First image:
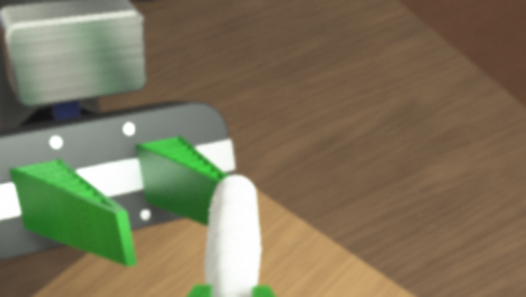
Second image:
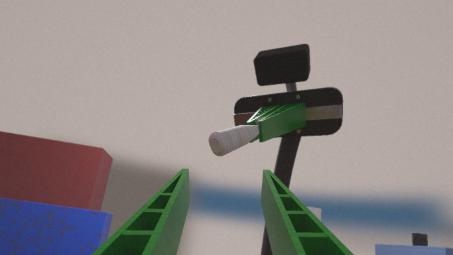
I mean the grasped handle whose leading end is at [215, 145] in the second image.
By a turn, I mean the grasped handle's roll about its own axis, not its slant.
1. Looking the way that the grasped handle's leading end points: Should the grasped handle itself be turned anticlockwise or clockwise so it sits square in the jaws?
Anticlockwise
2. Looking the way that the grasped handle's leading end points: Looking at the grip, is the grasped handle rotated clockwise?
Yes
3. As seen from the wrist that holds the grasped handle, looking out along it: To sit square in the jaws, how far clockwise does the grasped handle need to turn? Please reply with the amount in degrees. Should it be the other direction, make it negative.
-18
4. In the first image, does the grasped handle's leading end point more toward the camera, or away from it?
Away
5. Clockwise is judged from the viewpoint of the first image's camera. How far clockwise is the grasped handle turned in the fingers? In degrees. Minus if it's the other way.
18
